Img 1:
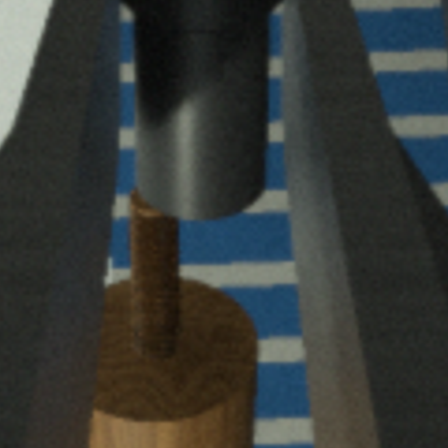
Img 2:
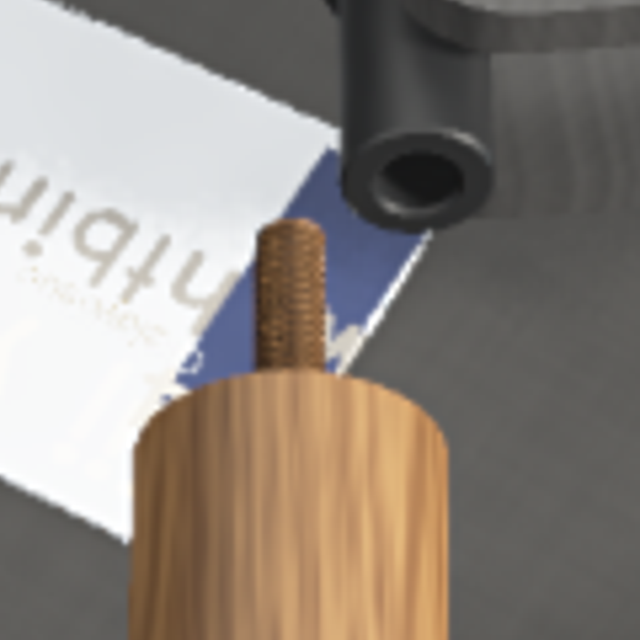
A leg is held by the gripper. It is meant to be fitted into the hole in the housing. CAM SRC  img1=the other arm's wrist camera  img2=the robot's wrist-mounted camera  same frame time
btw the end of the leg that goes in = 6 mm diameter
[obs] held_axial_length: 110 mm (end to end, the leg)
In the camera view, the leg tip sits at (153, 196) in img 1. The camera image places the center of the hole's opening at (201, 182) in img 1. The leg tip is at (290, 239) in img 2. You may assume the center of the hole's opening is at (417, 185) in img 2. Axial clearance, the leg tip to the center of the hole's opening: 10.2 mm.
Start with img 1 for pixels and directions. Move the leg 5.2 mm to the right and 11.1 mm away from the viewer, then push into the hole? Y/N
No. That move goes the wrong way. Shift the leg 5.2 mm to the right and 11.1 mm toward the viewer. Then slide it straight in.
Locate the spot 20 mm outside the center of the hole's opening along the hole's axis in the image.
(201, 331)
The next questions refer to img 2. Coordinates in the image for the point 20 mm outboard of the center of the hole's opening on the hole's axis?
(422, 378)
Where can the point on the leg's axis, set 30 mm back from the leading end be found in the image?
(288, 557)
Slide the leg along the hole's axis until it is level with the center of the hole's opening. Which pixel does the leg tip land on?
(290, 141)
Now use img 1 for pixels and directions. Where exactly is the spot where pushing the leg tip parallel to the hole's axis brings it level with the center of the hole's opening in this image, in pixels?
(152, 121)
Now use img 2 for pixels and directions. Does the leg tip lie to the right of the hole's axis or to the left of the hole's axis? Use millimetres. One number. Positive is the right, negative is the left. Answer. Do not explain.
-10.8
